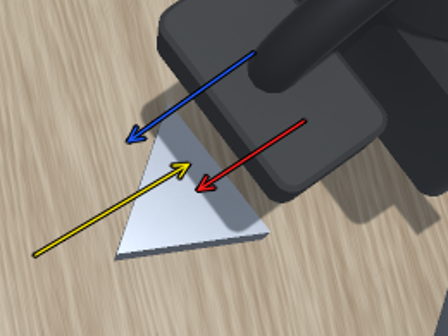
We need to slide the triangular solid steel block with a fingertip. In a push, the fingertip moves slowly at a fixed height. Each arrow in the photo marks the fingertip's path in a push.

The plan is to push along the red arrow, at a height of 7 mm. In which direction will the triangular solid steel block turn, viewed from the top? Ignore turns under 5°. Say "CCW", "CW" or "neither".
neither
